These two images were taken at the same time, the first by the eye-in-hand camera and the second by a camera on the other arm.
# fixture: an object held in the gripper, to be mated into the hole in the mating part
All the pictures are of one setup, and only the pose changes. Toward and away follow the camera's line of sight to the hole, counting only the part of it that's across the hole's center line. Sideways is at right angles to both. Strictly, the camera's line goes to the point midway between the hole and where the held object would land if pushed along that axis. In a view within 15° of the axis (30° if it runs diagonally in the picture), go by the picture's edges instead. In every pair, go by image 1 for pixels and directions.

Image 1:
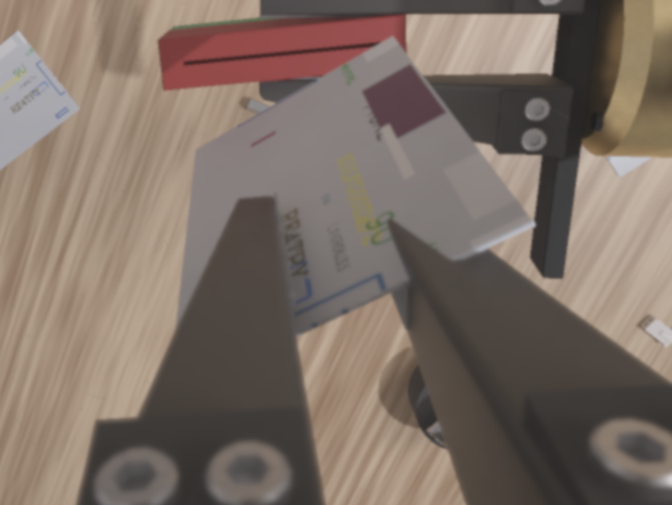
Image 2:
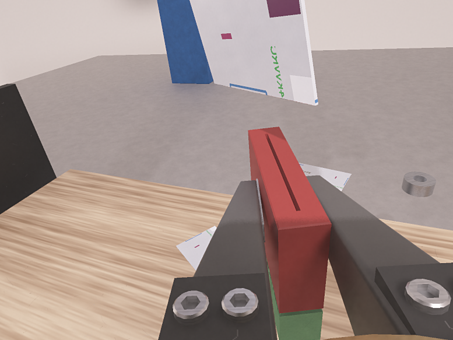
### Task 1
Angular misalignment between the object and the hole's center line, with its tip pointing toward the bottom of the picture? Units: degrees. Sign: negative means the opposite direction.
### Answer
-10
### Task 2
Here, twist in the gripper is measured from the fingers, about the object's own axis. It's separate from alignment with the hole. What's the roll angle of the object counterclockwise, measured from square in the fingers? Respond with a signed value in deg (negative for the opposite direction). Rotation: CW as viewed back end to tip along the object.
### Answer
27
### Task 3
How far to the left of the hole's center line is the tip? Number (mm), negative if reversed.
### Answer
-0.9
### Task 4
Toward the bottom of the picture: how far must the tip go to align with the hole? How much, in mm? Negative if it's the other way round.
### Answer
-7.2
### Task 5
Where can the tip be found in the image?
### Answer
(290, 96)

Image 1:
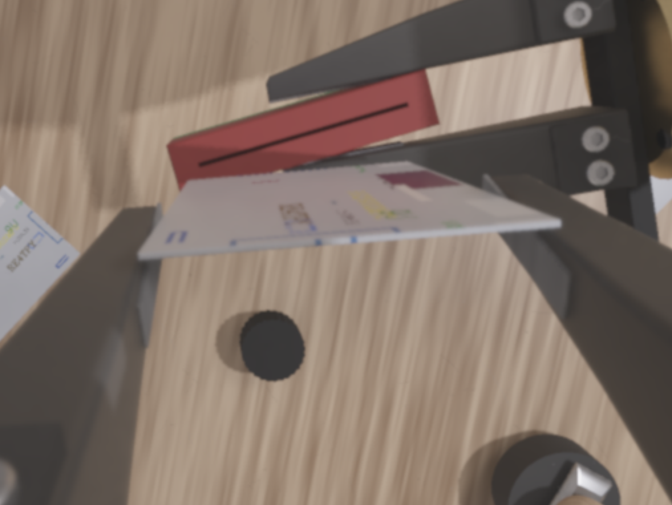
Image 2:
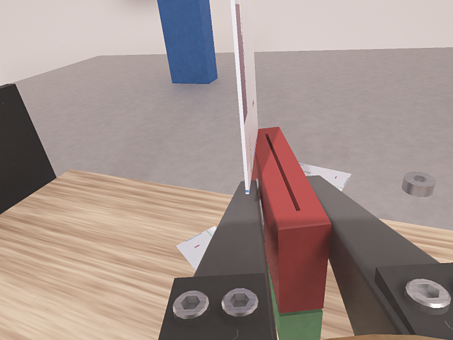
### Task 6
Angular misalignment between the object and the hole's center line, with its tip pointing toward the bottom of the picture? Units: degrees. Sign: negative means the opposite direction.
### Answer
-1
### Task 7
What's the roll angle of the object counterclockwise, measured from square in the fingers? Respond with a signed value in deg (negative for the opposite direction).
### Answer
0
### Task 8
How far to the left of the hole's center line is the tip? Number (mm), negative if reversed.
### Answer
1.7
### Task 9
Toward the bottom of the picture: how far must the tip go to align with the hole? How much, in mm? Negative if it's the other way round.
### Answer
-9.3
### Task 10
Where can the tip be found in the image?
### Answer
(296, 172)

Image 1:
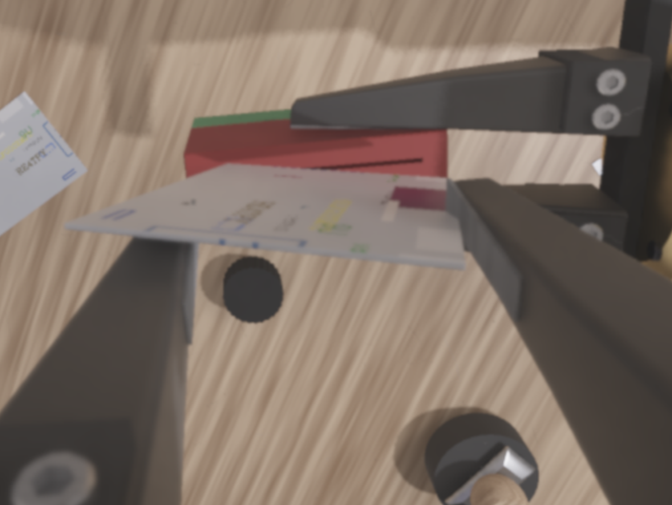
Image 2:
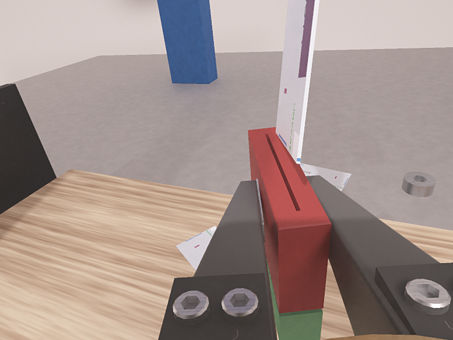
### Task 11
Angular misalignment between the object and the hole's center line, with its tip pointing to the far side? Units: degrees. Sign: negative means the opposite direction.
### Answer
14
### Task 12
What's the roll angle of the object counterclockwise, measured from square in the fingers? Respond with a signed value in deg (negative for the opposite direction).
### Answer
-7
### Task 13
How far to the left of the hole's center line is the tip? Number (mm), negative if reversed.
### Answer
-3.8
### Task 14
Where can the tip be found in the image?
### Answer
(334, 172)
